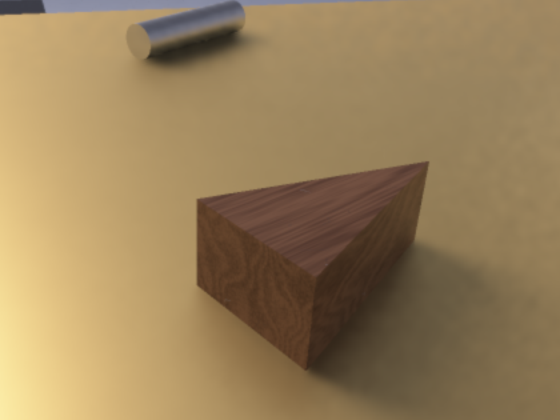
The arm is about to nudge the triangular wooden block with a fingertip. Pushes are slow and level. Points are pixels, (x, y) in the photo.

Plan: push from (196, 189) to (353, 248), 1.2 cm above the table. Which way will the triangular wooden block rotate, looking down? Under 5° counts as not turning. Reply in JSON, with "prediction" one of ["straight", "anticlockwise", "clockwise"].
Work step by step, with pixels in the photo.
In the photo, it goes mostly right.
The center of mass is at (314, 251). Projected to the push's height, it's at (313, 262).
The push's line passes above the center of mass.
Pushing right, above the center of mass, turns it clockwise.
Answer: {"prediction": "clockwise"}
